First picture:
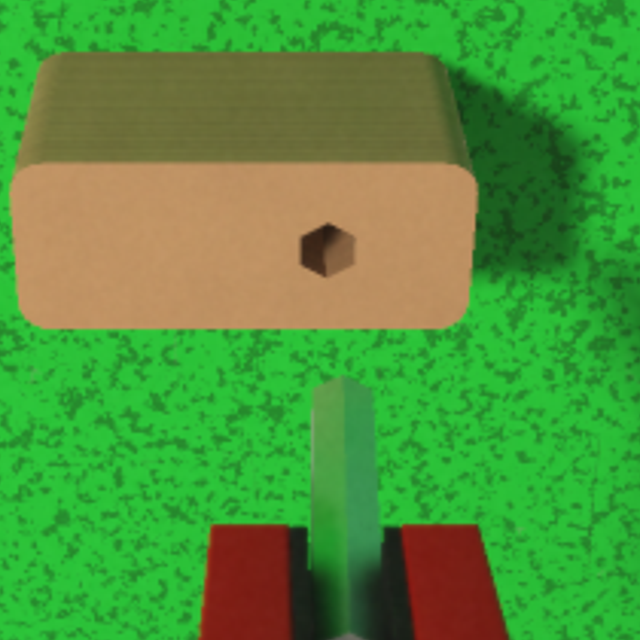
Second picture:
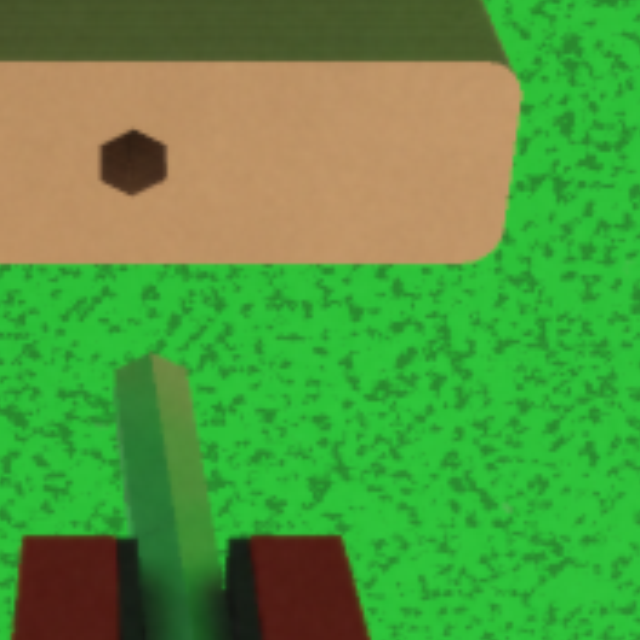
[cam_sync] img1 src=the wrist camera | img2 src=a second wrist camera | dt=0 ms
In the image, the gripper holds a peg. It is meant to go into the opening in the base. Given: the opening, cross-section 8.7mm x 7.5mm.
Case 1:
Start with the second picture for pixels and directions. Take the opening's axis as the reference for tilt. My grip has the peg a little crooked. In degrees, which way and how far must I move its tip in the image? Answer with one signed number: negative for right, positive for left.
-2°
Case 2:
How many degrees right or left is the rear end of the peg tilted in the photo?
2° right.
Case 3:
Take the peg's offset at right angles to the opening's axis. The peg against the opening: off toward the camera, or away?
away
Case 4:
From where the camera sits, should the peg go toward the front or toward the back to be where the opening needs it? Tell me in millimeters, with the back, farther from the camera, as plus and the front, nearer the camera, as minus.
-2.8 mm
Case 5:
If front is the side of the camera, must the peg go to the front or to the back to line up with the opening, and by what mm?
To the front, 2.8 mm.
